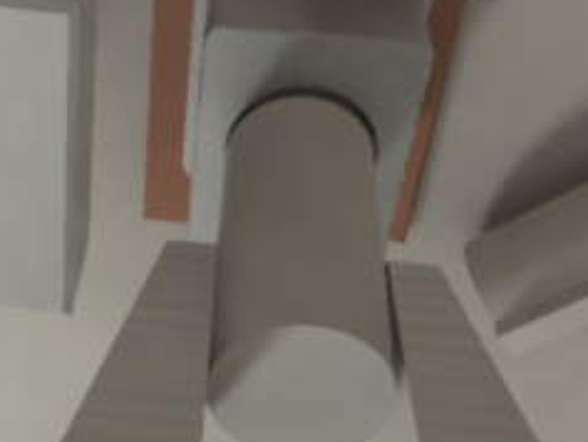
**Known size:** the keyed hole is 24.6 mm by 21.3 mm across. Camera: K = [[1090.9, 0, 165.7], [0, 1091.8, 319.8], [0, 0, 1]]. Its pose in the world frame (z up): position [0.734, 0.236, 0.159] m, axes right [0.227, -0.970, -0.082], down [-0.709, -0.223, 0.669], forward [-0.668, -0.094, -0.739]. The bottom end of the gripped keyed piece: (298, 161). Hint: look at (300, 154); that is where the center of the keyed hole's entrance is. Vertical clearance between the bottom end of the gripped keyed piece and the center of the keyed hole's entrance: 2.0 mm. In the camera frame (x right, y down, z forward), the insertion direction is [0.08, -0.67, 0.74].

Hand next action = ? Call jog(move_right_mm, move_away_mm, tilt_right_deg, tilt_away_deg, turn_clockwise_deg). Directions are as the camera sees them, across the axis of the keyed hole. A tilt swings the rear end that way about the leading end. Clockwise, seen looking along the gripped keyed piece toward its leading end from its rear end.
jog(0.3, 0.1, 0, 0, 0)
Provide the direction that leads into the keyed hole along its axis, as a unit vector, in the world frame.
[0.00, 0.00, -1.00]
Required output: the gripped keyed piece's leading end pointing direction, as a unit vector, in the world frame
[0.00, 0.00, -1.00]
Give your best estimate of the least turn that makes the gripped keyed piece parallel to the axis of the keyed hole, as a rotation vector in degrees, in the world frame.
[0, 0, 0]
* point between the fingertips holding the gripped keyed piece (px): (299, 265)
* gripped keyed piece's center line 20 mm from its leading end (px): (298, 252)
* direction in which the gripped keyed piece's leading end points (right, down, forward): [0.09, -0.67, 0.74]
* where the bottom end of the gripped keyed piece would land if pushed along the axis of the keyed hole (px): (298, 153)
